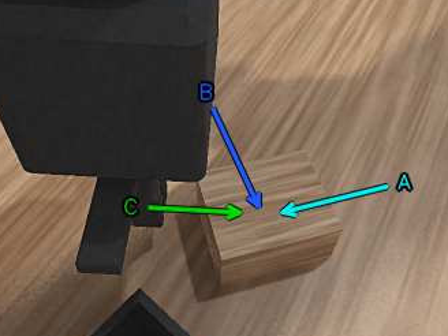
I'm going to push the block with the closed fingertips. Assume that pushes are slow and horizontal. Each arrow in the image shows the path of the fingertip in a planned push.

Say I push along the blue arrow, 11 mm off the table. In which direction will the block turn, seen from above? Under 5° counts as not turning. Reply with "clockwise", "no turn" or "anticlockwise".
no turn

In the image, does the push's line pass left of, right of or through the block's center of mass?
Through it

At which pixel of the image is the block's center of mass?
(264, 215)

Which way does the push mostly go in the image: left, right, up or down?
down
